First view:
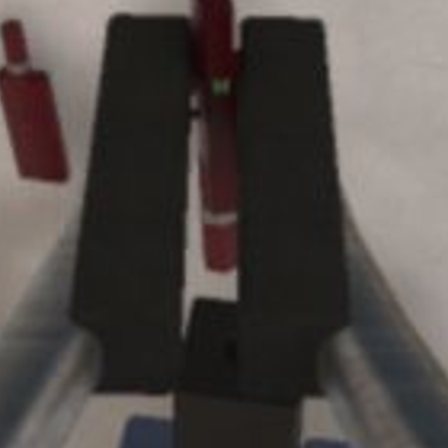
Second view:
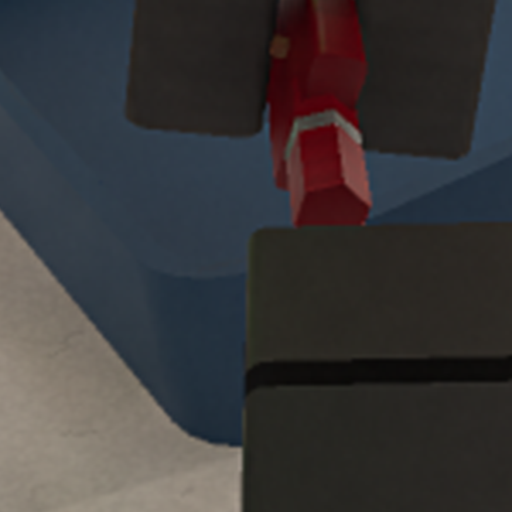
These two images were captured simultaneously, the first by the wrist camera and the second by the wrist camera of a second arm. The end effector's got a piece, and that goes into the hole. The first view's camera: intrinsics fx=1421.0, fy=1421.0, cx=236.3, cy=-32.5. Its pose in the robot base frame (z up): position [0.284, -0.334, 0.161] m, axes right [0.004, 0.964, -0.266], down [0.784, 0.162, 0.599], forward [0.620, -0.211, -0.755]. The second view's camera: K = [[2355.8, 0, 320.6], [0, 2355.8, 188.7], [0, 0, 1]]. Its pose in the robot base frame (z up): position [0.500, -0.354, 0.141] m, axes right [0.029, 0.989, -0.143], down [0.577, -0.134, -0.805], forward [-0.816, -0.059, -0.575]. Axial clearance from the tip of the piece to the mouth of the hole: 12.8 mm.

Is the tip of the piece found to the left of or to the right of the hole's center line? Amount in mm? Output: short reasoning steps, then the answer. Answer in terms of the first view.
Tip at (221, 261), hole at (243, 349)
Gap along the axis ≈ 12.8 mm
Pushed straight in, it lands at (219, 347)
Its miss has a component of 23.9 px to the left
Scale that way ≈ 9.2 px/mm
Offset = 23.9 / 9.2 = 2.6 mm
Answer: left, 2.6 mm
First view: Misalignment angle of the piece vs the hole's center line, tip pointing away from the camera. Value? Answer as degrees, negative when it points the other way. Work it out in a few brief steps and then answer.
Tip at (221, 261)
30 mm back along its center line: (212, 21)
If it were straight, that would be at (227, 23)
The difference has a component of 1.4 px further from the camera
At about 6.13 px/mm, that's 1.4 / 6.13 = 0.2 mm
Its tail end leans asin(0.2 / 30) = 0° that way
Answer: 0
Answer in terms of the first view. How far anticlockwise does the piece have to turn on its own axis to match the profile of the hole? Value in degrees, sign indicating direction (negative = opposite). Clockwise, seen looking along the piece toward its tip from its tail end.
-18
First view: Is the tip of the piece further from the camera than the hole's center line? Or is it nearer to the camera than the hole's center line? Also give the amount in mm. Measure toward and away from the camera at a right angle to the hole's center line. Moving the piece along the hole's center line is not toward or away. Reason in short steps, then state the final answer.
The first view: tip at (221, 261), hole at (243, 349)
The second view: tip at (332, 216), hole at (391, 351)
Let g be the gap along the axis, d the offset away from the first view's camera, and s the offset to the right in the first view
s ≈ -2.6 mm
In the first view it looks 8.8 mm out along the axis: 0.68 g + 0.74 d + 0.01 s = 8.8
In the second view it looks 7.3 mm out along the axis: 0.55 g - 0.82 d - 0.15 s = 7.3
Solving: g = 12.8 mm, d = 0.2 mm
Answer: further, 0.2 mm
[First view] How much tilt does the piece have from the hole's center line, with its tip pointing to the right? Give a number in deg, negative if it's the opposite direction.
3
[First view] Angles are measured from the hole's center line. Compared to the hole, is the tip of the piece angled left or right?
Right.
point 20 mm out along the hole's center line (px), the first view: (248, 210)
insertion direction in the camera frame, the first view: [-0.02, 0.84, 0.54]
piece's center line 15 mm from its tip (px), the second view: (315, 89)
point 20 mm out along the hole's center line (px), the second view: (377, 154)
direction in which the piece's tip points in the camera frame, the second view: [0.06, 0.48, -0.87]
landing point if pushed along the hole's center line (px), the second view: (337, 349)
